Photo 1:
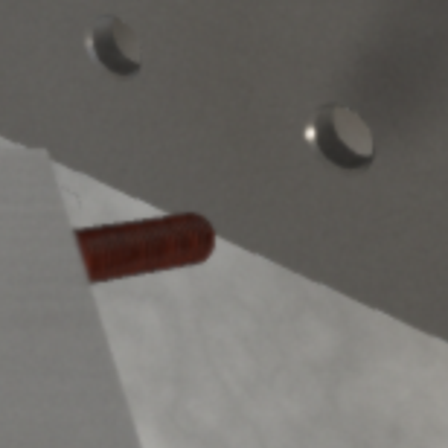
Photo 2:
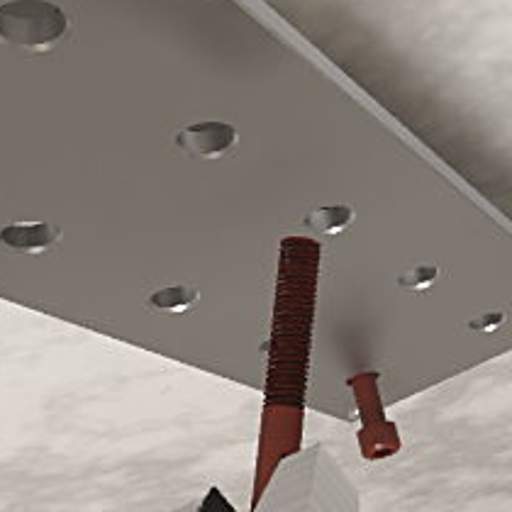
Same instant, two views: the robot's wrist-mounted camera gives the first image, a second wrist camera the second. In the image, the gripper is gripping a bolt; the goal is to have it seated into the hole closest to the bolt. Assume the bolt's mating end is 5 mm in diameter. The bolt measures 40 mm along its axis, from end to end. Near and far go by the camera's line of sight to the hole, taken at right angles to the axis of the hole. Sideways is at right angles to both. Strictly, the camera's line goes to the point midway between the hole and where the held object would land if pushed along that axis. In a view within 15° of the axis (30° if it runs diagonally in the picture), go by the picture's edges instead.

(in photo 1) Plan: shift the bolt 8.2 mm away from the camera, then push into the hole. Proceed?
Not yet. That move goes the wrong way. Swing the bolt's back end 13° down in the image and 17° away from the camera, pivoting on its tip. Shift the bolt 8.2 mm toward the camera. Then push it straight in.
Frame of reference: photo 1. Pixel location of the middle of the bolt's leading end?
[194, 238]
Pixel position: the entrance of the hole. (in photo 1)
[340, 140]
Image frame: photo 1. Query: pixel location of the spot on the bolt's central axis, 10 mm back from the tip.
[135, 247]
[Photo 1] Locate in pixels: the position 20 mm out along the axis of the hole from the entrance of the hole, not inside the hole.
[219, 225]
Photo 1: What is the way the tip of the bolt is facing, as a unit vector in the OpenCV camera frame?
[0.61, 0.01, 0.79]
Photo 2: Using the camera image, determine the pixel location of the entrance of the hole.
[207, 141]
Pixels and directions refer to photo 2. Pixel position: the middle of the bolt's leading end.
[301, 242]
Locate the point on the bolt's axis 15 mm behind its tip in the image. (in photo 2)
[288, 362]
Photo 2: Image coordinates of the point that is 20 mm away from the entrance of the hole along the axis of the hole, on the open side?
[239, 280]
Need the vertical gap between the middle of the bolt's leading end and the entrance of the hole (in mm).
15.7 mm
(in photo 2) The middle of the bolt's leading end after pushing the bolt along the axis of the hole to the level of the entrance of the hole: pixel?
[274, 138]
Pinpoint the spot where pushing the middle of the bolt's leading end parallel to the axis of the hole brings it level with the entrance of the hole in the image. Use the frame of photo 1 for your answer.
[287, 173]
